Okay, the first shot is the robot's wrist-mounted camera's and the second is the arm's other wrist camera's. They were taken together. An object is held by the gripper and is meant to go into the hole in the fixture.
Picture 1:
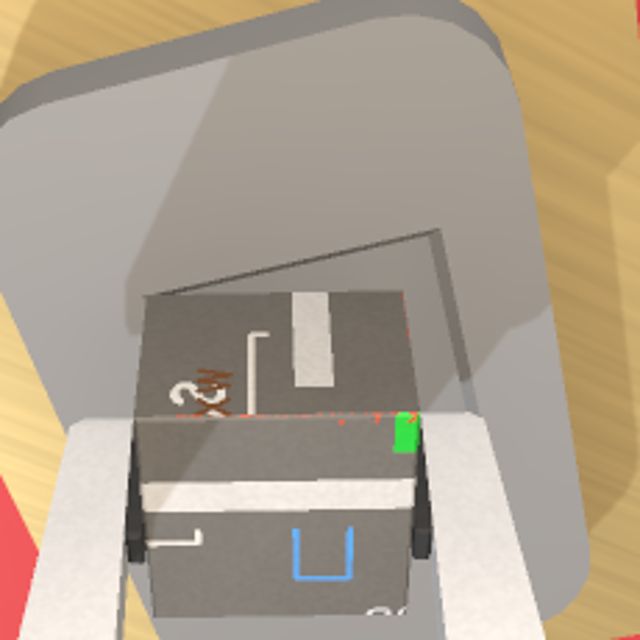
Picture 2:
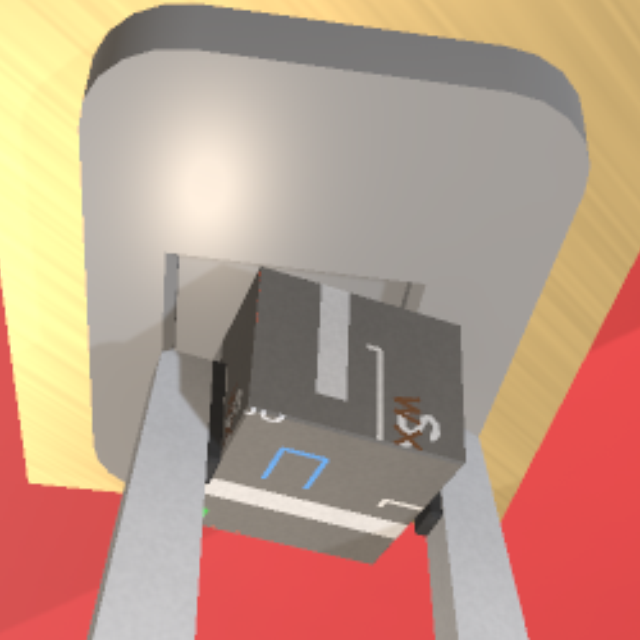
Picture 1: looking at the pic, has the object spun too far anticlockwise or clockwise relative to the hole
clockwise

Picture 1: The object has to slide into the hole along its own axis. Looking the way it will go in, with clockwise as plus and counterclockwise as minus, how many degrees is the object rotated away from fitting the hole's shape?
+14°

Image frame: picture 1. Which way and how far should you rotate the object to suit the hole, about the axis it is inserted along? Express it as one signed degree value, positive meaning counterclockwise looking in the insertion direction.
+14°

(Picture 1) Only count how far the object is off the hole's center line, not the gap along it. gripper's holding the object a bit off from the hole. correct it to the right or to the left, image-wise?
to the right

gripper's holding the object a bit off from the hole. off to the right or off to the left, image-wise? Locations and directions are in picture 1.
to the left

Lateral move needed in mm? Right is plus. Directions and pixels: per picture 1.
5.0 mm

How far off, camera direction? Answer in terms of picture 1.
1.0 mm too far from the camera.

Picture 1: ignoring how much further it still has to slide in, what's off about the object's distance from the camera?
it's too far
